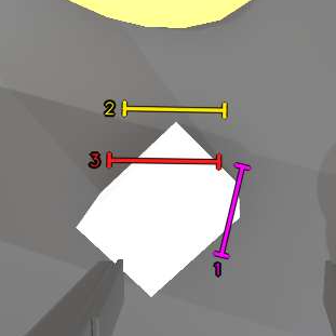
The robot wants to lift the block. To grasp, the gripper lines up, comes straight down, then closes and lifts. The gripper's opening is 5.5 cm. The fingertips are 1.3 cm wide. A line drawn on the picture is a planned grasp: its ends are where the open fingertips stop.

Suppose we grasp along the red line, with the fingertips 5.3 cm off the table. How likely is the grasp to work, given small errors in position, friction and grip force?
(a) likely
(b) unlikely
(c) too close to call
b
